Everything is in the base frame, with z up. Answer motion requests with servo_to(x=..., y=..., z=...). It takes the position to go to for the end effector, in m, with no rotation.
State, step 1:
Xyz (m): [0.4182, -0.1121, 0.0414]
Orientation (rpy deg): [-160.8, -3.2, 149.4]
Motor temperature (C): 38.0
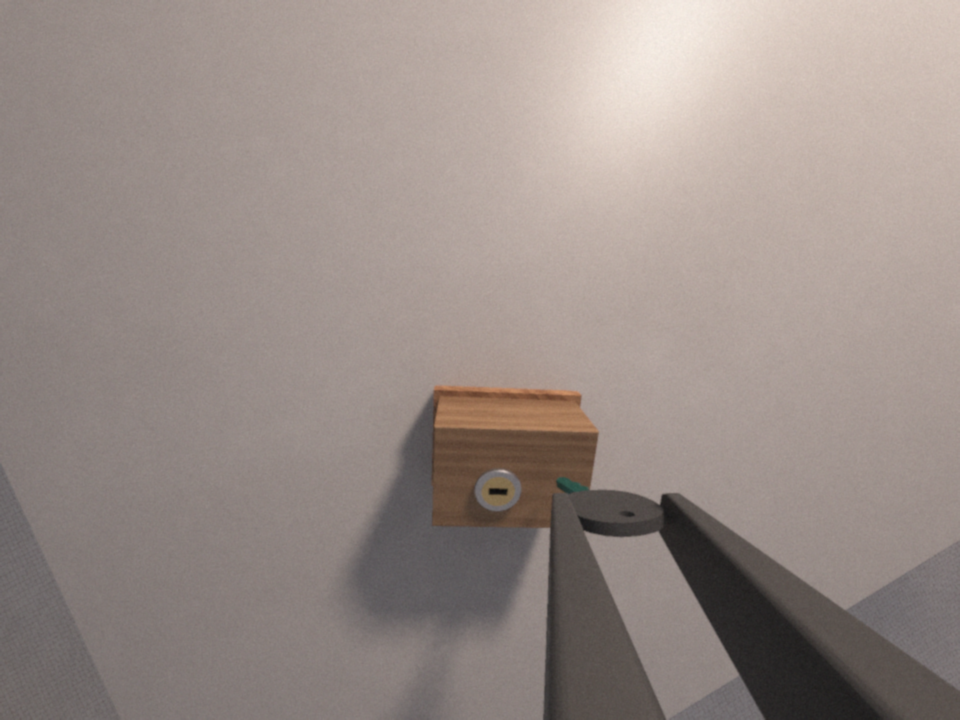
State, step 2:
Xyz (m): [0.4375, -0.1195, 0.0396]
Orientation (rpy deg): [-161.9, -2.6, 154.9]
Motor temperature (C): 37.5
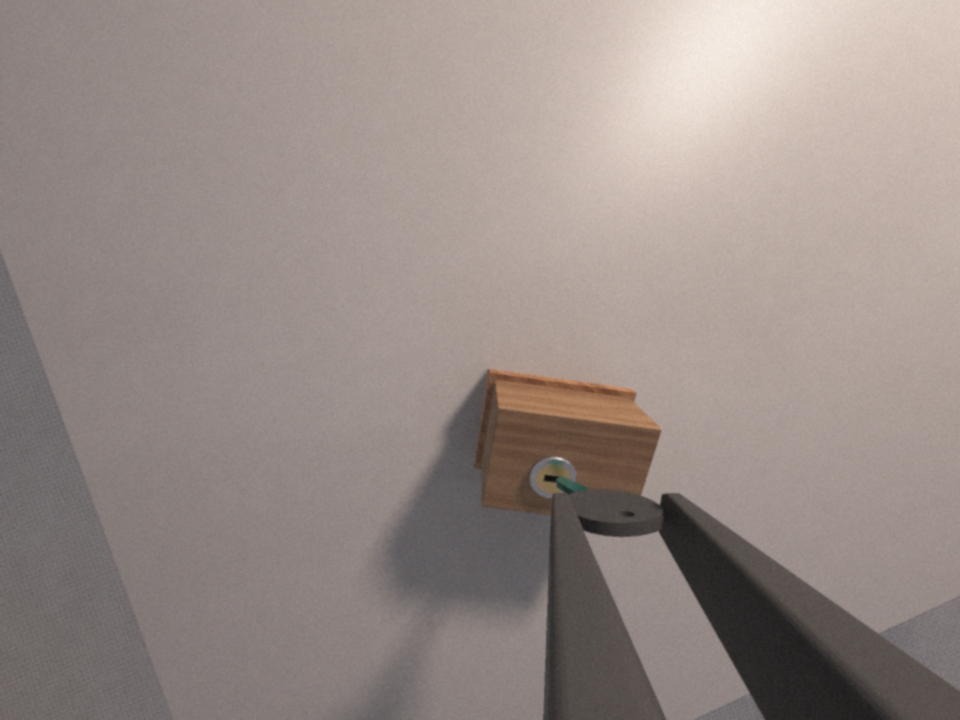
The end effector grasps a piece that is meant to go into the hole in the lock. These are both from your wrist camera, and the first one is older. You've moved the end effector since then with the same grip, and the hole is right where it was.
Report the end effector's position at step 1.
[0.4182, -0.1121, 0.0414]

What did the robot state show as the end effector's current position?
[0.4375, -0.1195, 0.0396]

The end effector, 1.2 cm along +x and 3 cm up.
servo_to(x=0.4495, y=-0.1195, z=0.0696)
